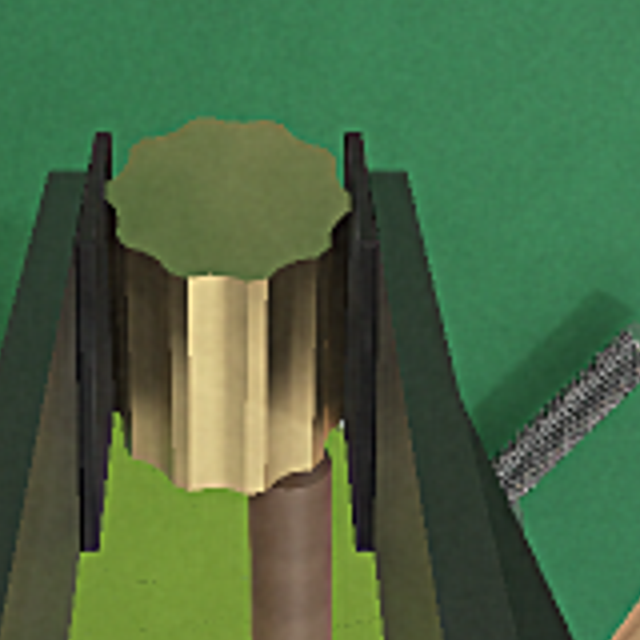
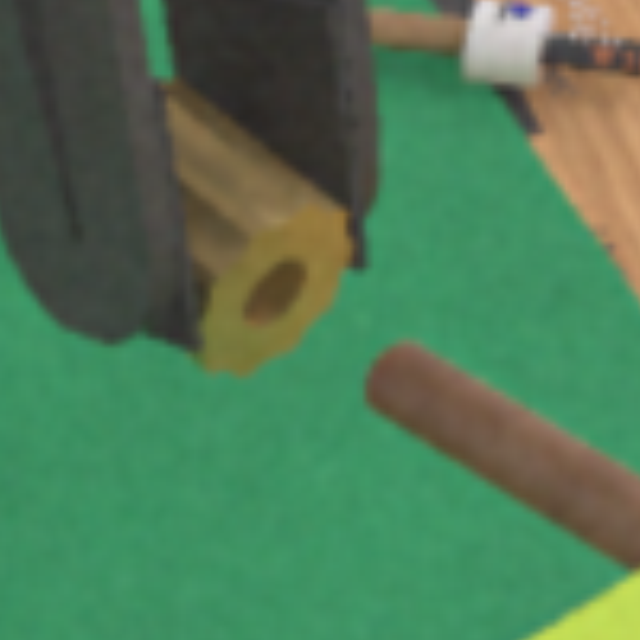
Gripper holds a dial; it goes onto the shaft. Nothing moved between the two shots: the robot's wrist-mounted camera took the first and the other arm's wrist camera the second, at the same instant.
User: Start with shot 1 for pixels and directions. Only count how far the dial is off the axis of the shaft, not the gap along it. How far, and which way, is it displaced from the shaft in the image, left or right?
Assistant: 4.0 mm left
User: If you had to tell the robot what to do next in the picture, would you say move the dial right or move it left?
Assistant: I'd say move it right.
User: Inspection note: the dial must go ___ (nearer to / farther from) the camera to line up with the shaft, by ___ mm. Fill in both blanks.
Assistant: Farther from, 4.8 mm
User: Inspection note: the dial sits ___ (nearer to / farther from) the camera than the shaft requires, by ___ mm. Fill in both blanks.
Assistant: Nearer to, 4.8 mm
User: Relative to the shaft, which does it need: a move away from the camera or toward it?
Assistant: away
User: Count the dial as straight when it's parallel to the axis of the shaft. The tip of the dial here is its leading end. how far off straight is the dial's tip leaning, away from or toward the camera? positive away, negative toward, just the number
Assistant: +10°
